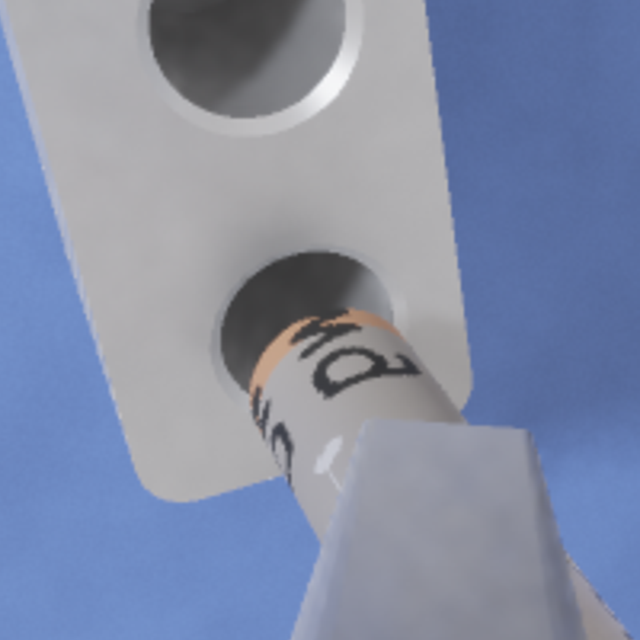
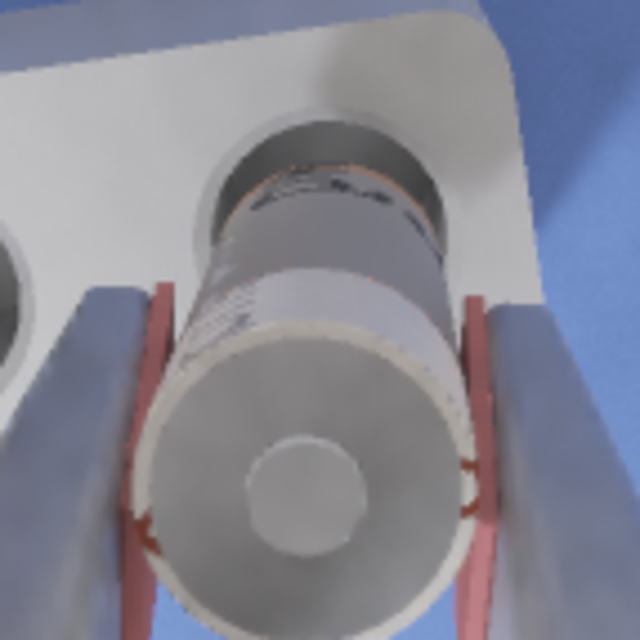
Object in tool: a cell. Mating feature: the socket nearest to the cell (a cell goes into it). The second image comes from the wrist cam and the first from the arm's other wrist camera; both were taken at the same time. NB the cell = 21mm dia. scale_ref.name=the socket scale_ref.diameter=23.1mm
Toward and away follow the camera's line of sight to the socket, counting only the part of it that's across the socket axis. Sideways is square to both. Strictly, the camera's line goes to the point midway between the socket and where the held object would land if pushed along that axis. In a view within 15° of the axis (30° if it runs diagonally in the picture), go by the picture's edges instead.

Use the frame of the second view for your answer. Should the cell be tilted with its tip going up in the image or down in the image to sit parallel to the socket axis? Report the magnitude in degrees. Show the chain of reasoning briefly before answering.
Tip at (328, 275)
50 mm back along its center line: (314, 410)
If it were straight, that would be at (323, 439)
The difference has a component of 29.3 px up in the image
At about 13.98 px/mm, that's 29.3 / 13.98 = 2.1 mm
Its tail end leans asin(2.1 / 50) = 2° that way, so its tip points down in the image
=> up, 2°
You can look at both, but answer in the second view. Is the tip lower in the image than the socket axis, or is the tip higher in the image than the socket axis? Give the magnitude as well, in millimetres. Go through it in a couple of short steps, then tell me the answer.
Tip at (328, 275), socket at (329, 241)
Gap along the axis ≈ 12.0 mm
Pushed straight in, it lands at (329, 247)
Its miss has a component of 6.2 px down in the image
Scale that way ≈ 10.14 px/mm
Offset = 6.2 / 10.14 = 0.6 mm
=> lower, 0.6 mm
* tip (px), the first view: (332, 384)
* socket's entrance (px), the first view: (311, 337)
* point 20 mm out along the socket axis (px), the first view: (355, 416)
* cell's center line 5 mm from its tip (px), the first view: (344, 404)
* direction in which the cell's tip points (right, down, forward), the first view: [-0.40, -0.47, 0.79]
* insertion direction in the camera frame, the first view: [-0.36, -0.49, 0.79]
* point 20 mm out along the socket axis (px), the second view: (327, 289)
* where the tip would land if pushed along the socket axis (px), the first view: (307, 338)
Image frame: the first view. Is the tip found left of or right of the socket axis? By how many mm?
left, 0.6 mm
